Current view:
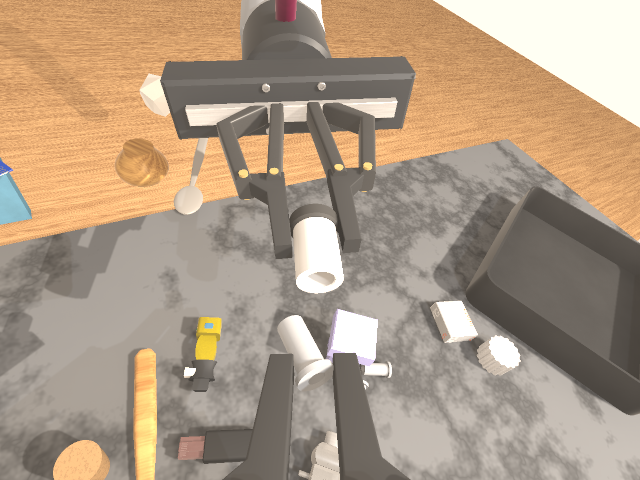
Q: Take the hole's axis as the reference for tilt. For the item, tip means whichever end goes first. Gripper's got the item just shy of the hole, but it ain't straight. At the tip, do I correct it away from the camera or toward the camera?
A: Toward
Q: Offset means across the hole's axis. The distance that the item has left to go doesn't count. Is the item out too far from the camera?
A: No
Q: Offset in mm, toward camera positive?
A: 7.7 mm
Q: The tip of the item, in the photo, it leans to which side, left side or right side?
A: left
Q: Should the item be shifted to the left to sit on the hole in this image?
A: No
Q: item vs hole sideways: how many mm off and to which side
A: 12.6 mm, left
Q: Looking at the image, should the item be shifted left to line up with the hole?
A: No
